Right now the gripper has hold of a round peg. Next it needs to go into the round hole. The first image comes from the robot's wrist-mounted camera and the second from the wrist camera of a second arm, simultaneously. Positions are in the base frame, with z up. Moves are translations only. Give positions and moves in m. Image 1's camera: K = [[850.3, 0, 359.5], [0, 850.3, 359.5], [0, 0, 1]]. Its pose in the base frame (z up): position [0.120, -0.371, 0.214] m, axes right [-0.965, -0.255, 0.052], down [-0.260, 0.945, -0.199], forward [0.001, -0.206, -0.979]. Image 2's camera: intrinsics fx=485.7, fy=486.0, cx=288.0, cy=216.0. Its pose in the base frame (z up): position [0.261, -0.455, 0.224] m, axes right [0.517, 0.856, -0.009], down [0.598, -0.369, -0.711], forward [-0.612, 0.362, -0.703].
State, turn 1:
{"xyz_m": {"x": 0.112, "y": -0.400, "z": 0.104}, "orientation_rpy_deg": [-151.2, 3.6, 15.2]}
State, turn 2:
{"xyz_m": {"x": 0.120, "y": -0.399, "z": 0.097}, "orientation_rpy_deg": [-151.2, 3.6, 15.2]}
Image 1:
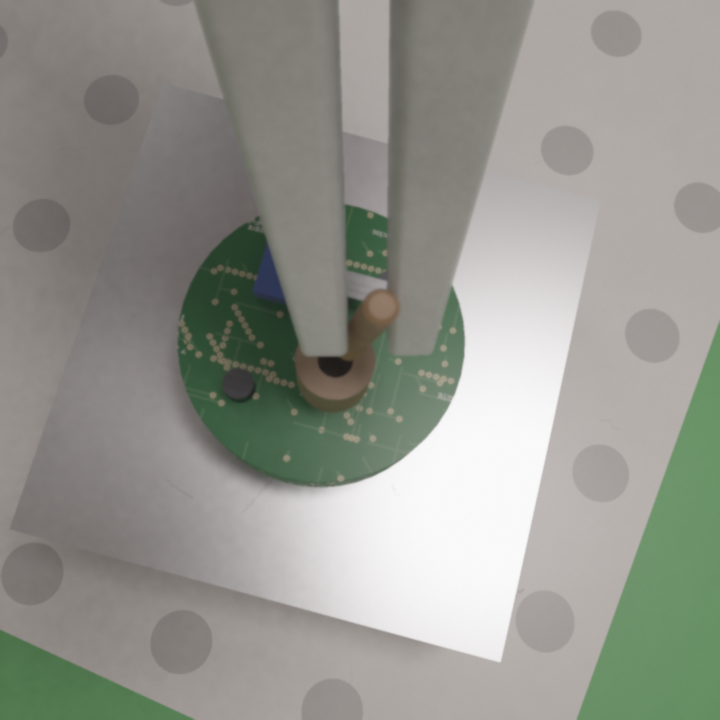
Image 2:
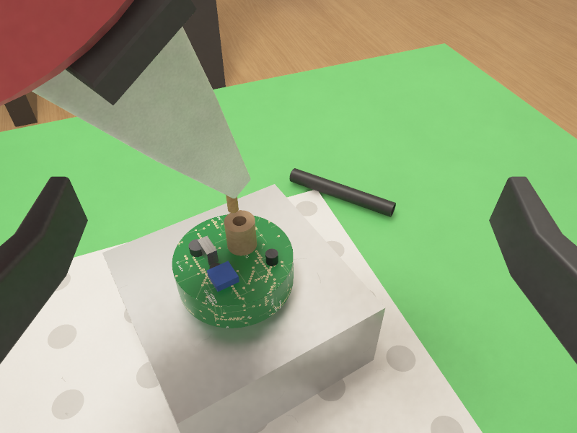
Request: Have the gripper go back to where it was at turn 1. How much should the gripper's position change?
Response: {"x": -0.008, "y": -0.001, "z": 0.007}
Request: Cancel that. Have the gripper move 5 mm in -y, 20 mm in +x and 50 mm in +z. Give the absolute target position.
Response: {"x": 0.140, "y": -0.404, "z": 0.147}
